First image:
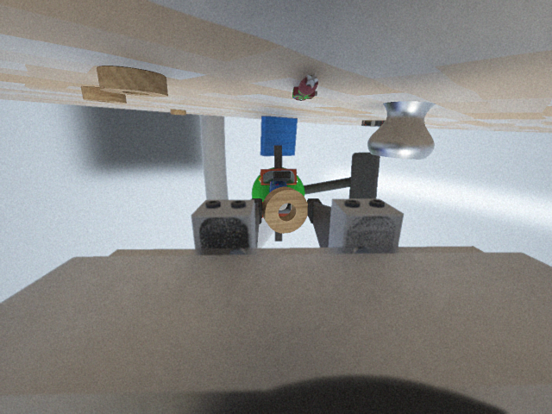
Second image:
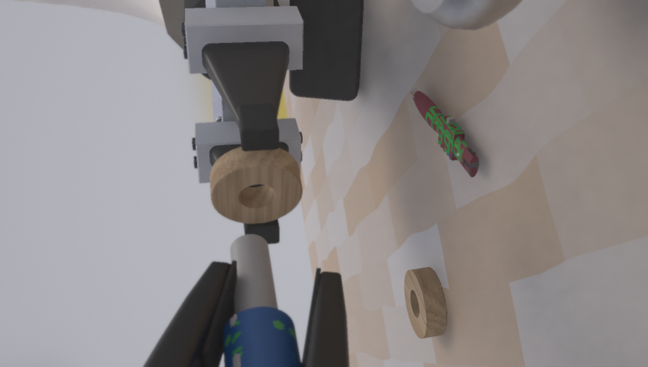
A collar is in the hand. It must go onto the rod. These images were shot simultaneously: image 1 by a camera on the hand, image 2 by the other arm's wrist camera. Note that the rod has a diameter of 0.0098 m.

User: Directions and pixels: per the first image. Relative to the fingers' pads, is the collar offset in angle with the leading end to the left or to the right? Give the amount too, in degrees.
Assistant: left, 16 deg
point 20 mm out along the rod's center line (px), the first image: (281, 213)
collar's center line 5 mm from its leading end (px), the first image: (285, 210)
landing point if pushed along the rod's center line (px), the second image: (264, 246)
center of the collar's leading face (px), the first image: (282, 208)
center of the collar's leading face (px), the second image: (257, 196)
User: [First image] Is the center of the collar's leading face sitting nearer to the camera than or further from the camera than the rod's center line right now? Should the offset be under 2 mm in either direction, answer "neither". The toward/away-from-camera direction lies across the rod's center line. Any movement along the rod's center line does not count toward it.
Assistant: nearer
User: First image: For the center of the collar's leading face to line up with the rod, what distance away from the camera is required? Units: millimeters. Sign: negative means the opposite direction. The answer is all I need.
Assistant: 3.8
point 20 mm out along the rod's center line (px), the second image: (244, 203)
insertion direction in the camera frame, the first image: [-0.02, -0.30, 0.95]
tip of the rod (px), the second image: (249, 249)
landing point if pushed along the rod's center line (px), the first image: (281, 198)
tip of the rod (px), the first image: (280, 203)
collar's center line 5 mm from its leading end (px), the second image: (255, 183)
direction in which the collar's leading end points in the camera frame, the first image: [-0.29, -0.28, 0.91]
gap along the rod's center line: 22.3 mm
